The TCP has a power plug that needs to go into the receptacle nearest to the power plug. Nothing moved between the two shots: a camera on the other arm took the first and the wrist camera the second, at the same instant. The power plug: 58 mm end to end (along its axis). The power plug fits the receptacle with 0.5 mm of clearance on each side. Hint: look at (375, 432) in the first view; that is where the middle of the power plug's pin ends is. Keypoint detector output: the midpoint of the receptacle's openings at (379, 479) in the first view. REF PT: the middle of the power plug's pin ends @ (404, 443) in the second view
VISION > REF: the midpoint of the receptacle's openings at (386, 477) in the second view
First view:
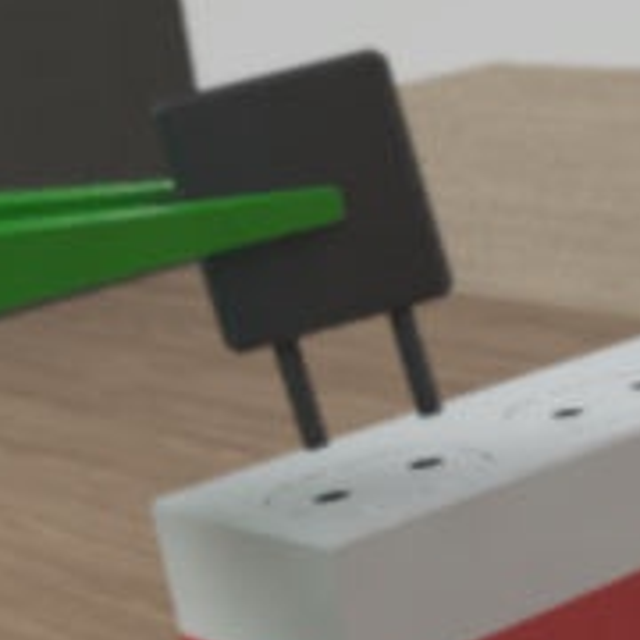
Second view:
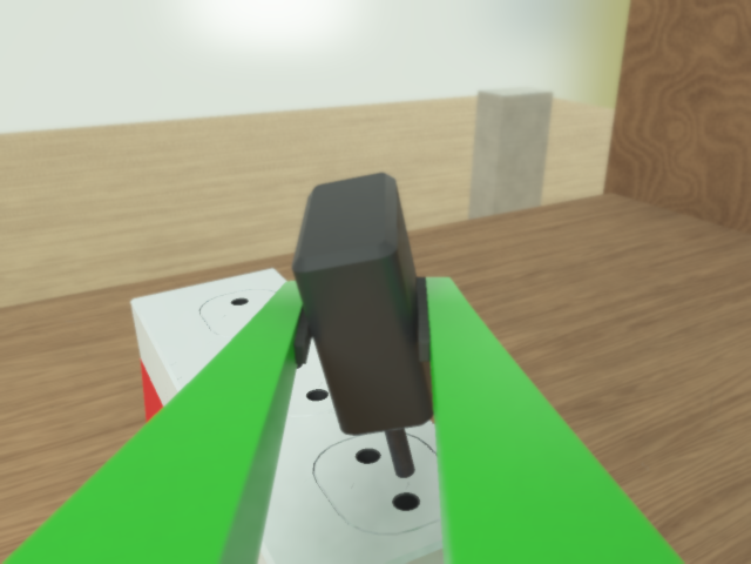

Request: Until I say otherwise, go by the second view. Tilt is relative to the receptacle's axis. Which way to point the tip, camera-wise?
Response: Toward the camera.
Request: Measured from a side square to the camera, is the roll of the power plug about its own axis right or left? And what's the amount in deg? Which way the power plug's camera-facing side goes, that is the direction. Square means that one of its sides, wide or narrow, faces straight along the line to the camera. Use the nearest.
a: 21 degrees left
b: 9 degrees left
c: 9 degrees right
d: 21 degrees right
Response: b
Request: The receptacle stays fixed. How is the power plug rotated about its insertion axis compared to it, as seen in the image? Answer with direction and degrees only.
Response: clockwise 28 degrees
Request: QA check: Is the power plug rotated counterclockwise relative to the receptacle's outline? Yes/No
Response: No
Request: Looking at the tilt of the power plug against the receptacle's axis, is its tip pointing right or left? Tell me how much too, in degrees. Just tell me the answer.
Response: 10 degrees right
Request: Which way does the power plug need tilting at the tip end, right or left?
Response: Left
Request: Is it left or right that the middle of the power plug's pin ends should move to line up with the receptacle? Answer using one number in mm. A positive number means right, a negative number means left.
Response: -4.5
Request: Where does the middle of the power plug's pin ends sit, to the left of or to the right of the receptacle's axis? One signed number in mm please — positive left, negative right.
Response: -4.5
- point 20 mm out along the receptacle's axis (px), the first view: (356, 363)
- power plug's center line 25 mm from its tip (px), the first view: (329, 283)
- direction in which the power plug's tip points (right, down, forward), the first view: [0.26, 0.95, 0.17]
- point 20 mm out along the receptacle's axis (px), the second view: (383, 403)
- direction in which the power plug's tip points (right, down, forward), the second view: [0.21, 0.86, 0.47]
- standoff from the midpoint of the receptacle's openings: 9.1 mm
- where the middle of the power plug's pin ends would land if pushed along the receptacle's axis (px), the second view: (405, 476)
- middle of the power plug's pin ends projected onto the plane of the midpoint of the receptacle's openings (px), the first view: (386, 485)
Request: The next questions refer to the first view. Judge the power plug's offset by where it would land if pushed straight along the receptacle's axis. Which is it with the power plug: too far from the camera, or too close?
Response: Too close to the camera, 4.5 mm.
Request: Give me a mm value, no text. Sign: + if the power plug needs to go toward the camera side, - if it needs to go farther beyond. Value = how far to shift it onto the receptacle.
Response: -4.5
